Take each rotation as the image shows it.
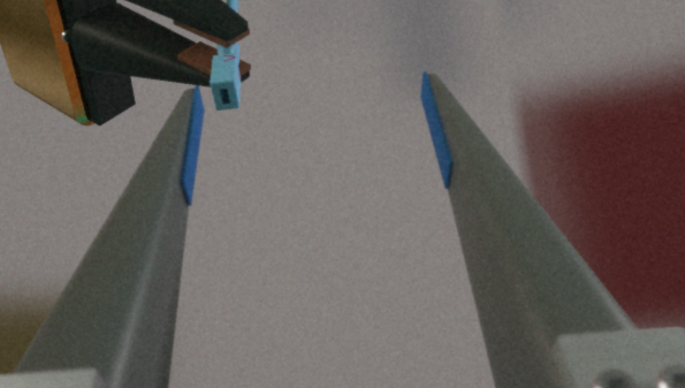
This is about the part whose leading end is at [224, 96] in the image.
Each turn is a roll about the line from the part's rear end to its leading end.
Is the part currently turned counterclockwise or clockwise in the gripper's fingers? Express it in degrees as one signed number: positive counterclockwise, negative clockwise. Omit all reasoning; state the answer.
+7

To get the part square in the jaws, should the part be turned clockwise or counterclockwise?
Clockwise
